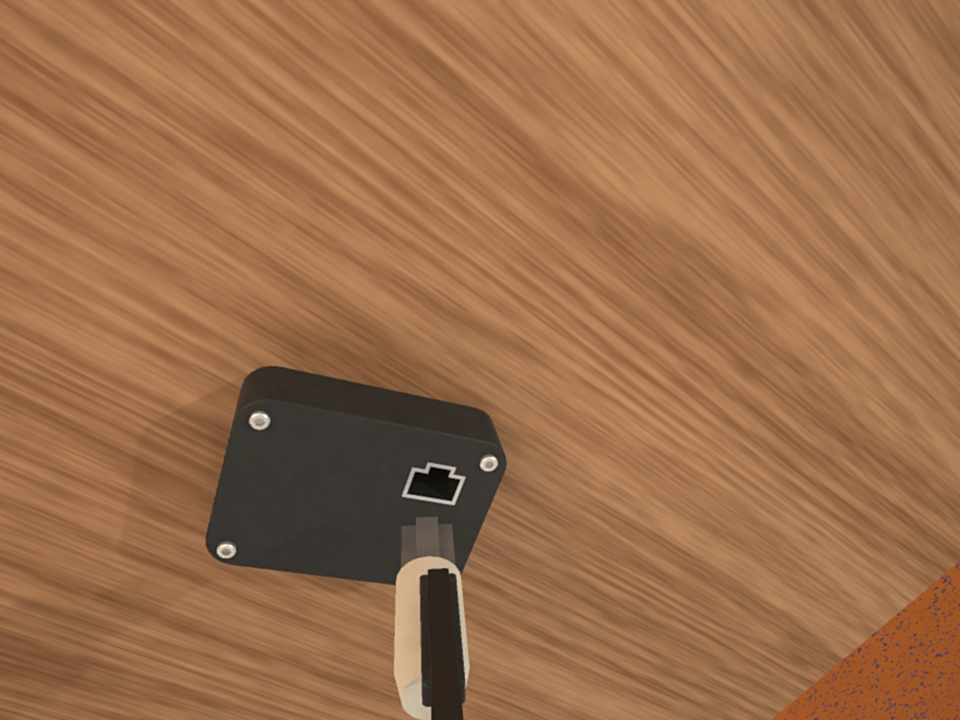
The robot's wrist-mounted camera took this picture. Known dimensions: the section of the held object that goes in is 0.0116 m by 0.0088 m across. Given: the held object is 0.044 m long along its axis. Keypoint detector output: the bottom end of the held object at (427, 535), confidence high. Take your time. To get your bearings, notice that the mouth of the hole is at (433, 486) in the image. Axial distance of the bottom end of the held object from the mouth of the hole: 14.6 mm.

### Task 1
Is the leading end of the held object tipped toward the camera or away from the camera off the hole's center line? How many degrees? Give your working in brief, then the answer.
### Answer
Leading end at (427, 535)
10 mm back along its center line: (428, 565)
If it were straight, that would be at (432, 565)
The difference has a component of 1.7 px toward the camera
At about 3.4 px/mm, that's 1.7 / 3.4 = 0.5 mm
Its rear end leans asin(0.5 / 10) = 3° that way, so its leading end points away from the camera
Final answer: Away, 3 degrees
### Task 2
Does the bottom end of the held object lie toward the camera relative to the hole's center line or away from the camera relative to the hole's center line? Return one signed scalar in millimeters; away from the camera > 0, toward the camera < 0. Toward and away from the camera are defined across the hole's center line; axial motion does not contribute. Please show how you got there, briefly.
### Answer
Leading end at (427, 535), hole at (433, 486)
Gap along the axis ≈ 14.6 mm
Pushed straight in, it lands at (420, 496)
Its miss has a component of 6.9 px away from the camera
Scale that way ≈ 3.18 px/mm
Offset = 6.9 / 3.18 = 2.2 mm
Final answer: 2.2
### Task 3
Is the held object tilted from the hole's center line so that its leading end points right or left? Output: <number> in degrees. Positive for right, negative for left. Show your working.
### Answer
Leading end at (427, 535)
10 mm back along its center line: (428, 565)
If it were straight, that would be at (432, 565)
The difference has a component of 4.1 px left
At about 4.57 px/mm, that's 4.1 / 4.57 = 0.9 mm
Its rear end leans asin(0.9 / 10) = 5° that way, so its leading end points right
Final answer: 5
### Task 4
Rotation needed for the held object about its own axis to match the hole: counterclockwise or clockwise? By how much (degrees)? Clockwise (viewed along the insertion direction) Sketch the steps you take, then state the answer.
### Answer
Across its leading end, its midline runs from (402, 536) to (451, 534)
Matched to the hole, that would run from (403, 530) to (450, 540)
So it's rolled about 18° counterclockwise
Final answer: Clockwise, 18 degrees
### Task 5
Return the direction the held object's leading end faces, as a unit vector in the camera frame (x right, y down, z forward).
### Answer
[-0.09, -0.42, 0.90]
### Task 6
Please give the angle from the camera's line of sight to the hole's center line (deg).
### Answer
38 degrees
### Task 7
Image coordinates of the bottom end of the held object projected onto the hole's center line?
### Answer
(441, 524)
